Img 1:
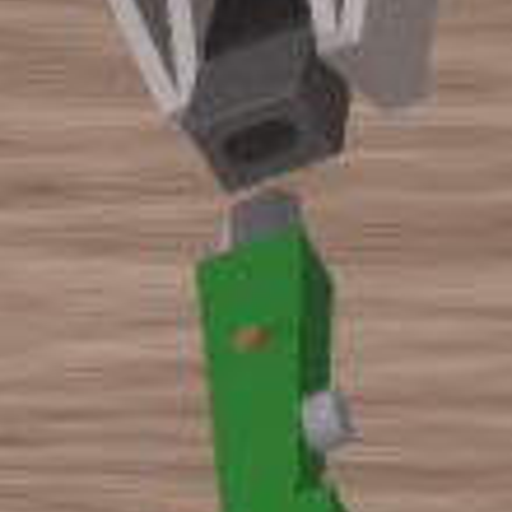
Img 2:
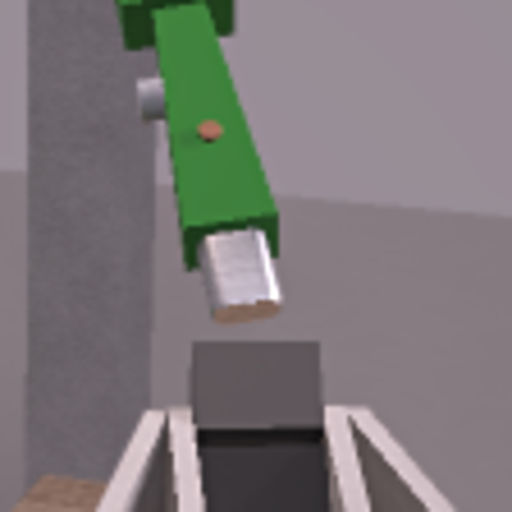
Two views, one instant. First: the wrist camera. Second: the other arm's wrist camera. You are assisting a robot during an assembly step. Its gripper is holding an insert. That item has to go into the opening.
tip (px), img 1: (263, 210)
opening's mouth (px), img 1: (261, 143)
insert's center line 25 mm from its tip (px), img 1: (269, 454)
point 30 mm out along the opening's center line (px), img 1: (200, 435)
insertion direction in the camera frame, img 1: [0.03, -0.52, 0.85]
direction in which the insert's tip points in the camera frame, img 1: [-0.11, -0.49, 0.86]
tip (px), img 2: (247, 312)
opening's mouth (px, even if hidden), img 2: (252, 362)
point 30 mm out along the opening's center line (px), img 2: (237, 70)
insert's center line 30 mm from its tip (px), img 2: (184, 41)
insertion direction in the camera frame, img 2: [0.00, 0.85, -0.53]
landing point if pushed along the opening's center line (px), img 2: (250, 373)
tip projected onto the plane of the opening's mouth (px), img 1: (273, 159)
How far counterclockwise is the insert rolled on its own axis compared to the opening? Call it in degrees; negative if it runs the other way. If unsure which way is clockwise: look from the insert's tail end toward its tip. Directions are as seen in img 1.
-3.6
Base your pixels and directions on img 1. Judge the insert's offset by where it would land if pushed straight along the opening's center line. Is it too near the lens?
No
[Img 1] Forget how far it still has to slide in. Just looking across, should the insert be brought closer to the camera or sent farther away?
closer
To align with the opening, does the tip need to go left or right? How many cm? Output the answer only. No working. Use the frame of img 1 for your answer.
left, 0.11 cm
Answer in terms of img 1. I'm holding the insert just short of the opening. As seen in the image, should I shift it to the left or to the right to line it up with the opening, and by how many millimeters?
To the left, 1.1 mm
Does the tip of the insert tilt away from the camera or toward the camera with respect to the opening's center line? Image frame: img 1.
away
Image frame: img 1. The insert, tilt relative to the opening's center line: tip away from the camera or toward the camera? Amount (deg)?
away, 3.4°
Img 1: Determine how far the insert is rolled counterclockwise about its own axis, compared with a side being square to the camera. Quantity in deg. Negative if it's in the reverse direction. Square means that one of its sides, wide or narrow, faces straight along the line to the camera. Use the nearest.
22.7
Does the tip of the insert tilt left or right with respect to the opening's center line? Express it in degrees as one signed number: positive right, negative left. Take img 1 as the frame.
-7.7
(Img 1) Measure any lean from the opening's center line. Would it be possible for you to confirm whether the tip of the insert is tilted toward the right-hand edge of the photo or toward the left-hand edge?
It is tilted toward the left-hand edge.
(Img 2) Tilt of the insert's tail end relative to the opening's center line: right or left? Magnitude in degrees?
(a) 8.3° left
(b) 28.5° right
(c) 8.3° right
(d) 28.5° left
a
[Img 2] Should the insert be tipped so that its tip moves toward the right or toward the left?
Its tip should move toward the left.
